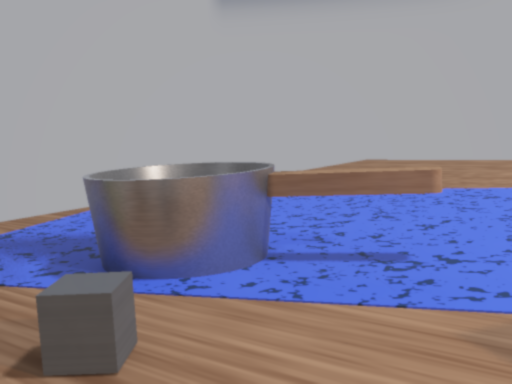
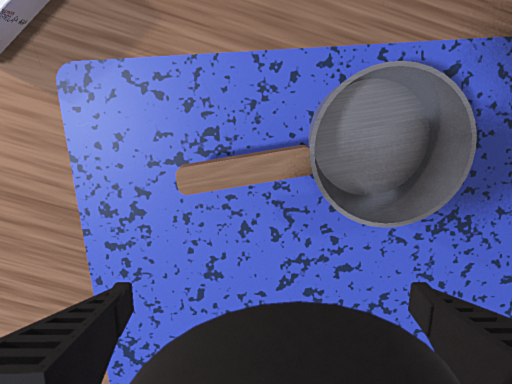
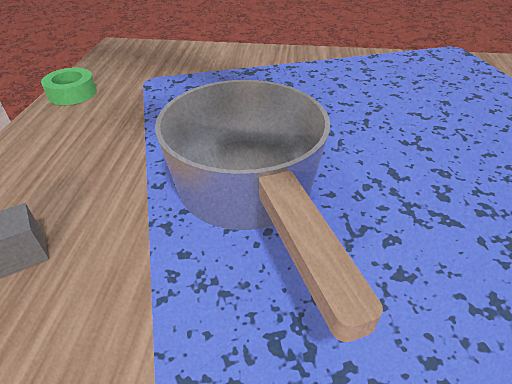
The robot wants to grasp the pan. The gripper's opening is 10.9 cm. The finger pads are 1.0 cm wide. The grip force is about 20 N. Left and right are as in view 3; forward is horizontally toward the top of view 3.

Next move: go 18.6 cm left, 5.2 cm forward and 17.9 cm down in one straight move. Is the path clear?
Yes.
